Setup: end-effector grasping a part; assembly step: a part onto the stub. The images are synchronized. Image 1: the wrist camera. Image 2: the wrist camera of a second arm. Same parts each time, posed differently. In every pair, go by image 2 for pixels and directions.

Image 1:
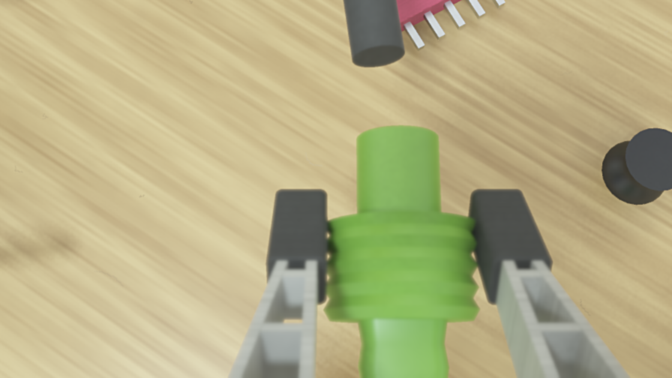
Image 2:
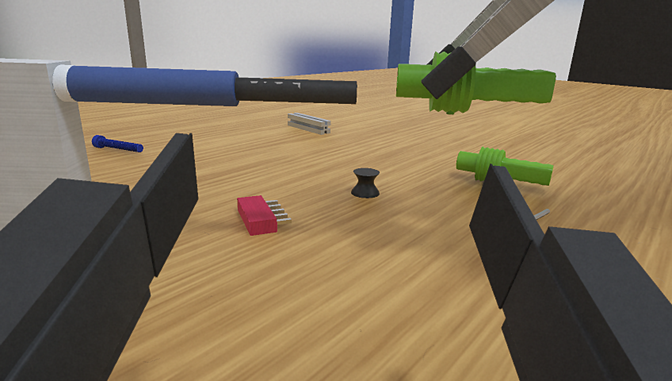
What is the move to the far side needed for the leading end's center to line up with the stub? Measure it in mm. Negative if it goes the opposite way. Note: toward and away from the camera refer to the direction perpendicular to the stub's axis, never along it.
0.4
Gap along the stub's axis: 20.0 mm

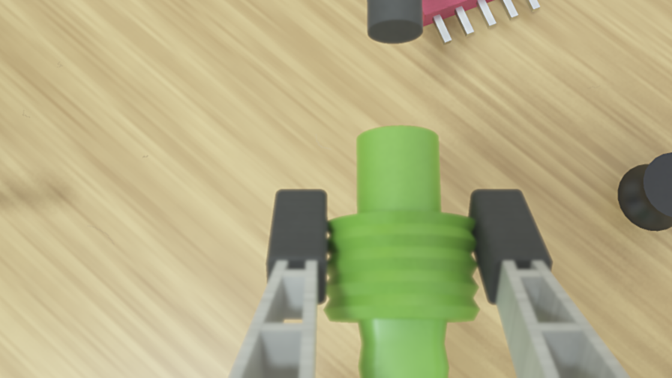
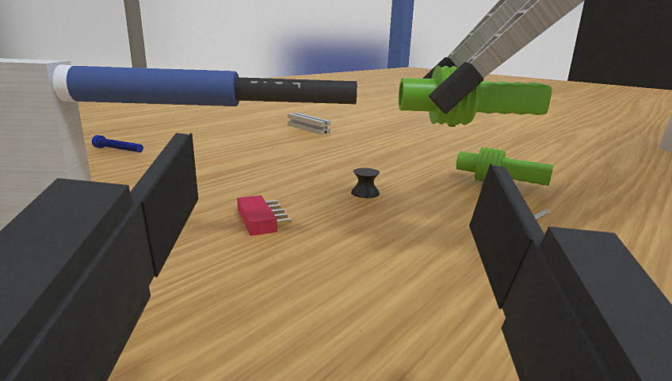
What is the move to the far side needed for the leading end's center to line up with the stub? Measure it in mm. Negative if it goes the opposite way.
0.0
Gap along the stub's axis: 22.4 mm

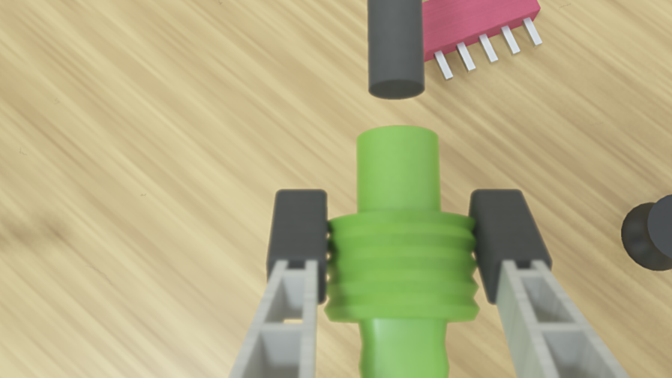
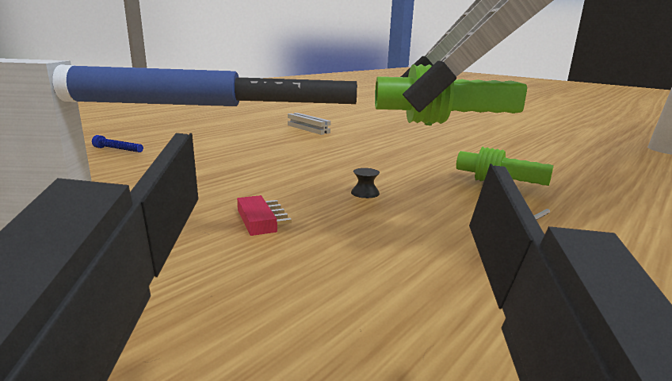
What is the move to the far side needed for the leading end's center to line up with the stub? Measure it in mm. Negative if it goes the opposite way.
0.1
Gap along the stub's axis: 10.0 mm

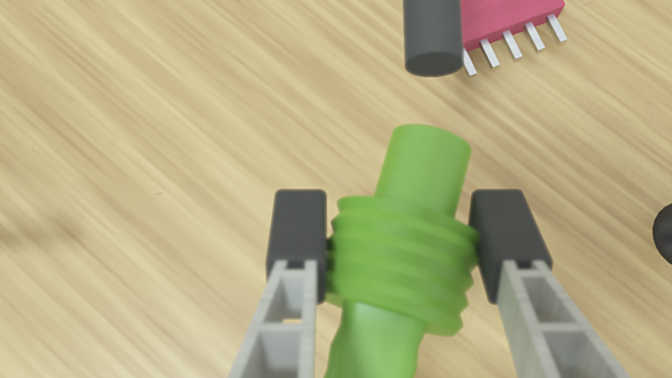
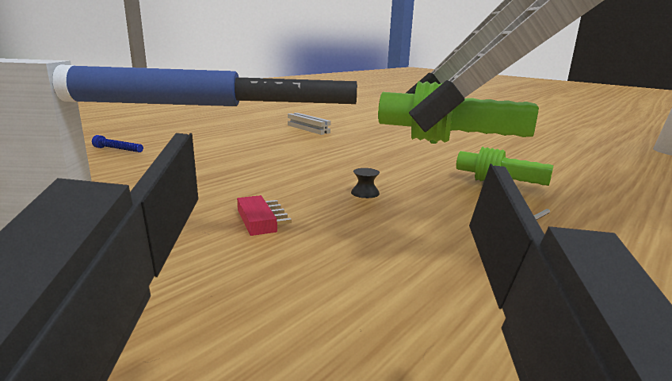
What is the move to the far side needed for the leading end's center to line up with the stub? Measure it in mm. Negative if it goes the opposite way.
-1.1
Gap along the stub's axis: 12.9 mm

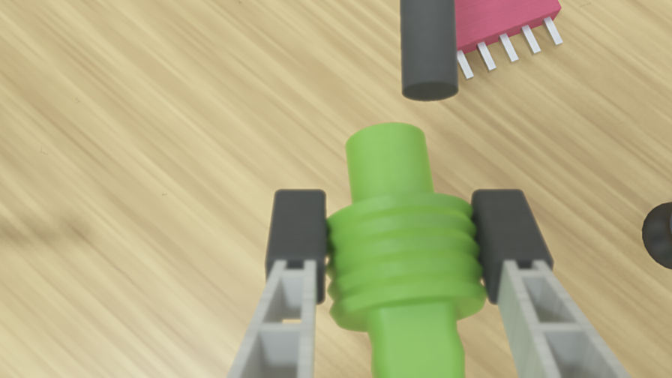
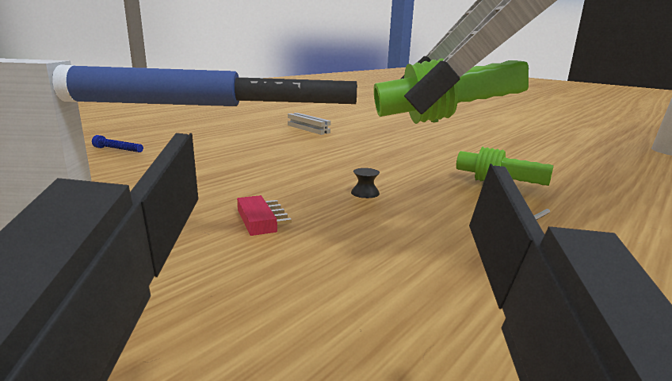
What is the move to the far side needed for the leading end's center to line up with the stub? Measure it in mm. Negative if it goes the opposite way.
8.7
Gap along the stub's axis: 9.7 mm
